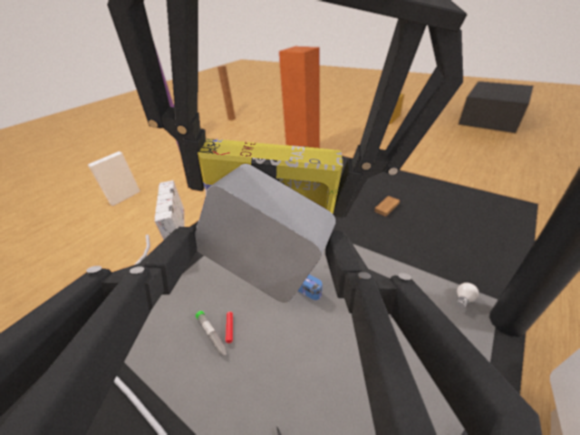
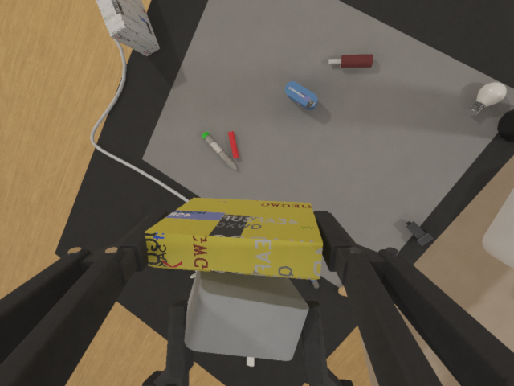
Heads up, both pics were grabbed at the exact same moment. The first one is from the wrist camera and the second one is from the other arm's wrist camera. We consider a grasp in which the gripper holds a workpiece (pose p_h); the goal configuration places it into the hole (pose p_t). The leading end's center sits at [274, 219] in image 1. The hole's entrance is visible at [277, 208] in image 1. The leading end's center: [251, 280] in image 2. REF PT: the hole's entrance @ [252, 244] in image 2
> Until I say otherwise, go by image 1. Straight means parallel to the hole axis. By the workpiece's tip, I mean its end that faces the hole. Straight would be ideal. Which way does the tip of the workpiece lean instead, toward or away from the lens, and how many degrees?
Away from the lens, 9°

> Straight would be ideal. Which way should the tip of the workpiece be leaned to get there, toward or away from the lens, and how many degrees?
Toward the lens, 9°

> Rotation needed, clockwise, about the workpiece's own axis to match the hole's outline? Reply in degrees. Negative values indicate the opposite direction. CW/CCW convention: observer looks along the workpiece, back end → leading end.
-19

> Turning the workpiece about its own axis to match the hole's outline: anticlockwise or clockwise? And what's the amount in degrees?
Anticlockwise, 19°

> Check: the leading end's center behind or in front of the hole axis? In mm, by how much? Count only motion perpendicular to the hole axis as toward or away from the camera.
In front, 8.2 mm

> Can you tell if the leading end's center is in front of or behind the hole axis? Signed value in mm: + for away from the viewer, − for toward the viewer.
-8.2

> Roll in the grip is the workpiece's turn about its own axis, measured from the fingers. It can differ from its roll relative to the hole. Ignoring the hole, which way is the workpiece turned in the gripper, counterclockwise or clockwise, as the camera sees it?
It's turned clockwise in the gripper.

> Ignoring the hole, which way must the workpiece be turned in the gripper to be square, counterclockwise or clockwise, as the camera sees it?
It must be turned counterclockwise in the gripper.

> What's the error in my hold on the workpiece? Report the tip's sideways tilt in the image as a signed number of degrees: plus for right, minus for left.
16°
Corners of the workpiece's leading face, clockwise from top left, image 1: [241, 159], [340, 217], [303, 271], [220, 221]
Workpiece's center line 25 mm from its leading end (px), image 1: [255, 243]
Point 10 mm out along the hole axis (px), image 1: [275, 219]
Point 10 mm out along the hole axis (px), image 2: [252, 260]
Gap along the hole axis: 18.6 mm
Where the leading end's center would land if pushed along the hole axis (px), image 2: [251, 251]
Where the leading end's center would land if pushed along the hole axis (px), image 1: [278, 198]

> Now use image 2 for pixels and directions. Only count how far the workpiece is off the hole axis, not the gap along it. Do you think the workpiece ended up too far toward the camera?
Yes

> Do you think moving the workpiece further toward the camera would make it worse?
Yes
